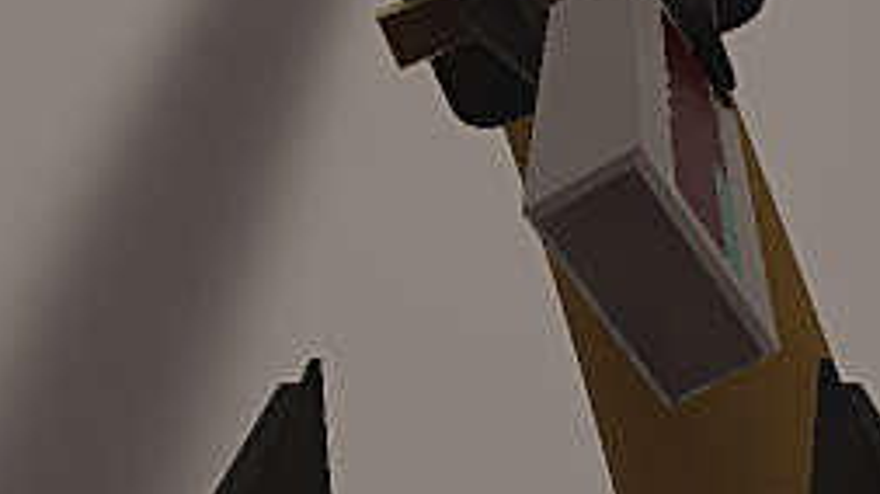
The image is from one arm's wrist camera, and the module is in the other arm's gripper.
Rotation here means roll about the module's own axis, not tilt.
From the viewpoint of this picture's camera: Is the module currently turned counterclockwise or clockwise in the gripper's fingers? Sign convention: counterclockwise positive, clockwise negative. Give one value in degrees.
12
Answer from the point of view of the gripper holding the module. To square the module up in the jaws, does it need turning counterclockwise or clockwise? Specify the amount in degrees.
12° counterclockwise
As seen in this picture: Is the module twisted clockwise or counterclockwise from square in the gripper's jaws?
counterclockwise
